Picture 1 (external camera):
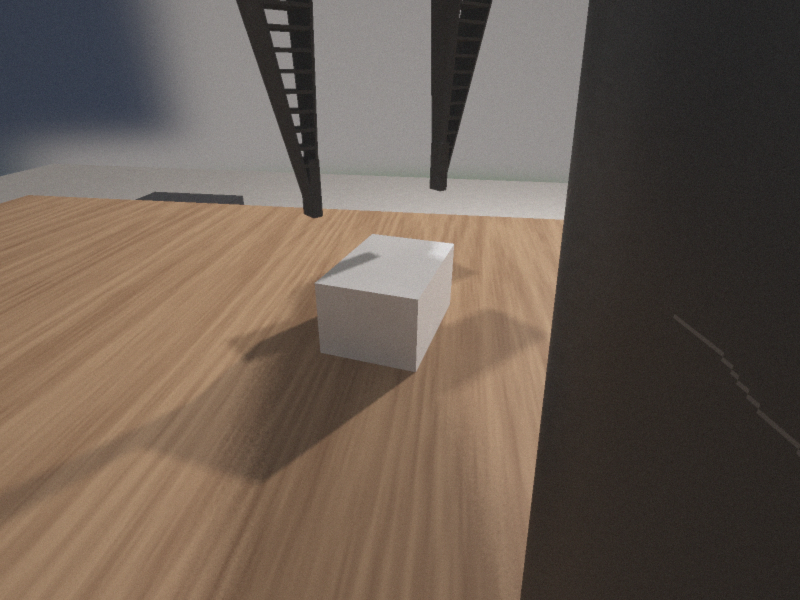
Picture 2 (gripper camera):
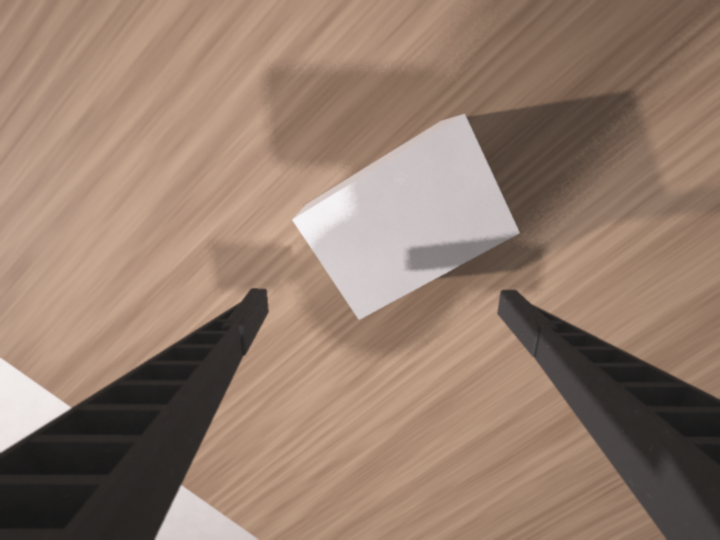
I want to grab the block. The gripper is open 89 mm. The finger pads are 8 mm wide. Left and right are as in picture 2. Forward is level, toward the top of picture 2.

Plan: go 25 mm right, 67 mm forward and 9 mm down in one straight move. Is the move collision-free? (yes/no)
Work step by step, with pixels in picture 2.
Path of the gripper's tip: [383, 301] to [458, 116]
Height above the table: 73 mm to 64 mm
Nothing is in the way.
Answer: yes
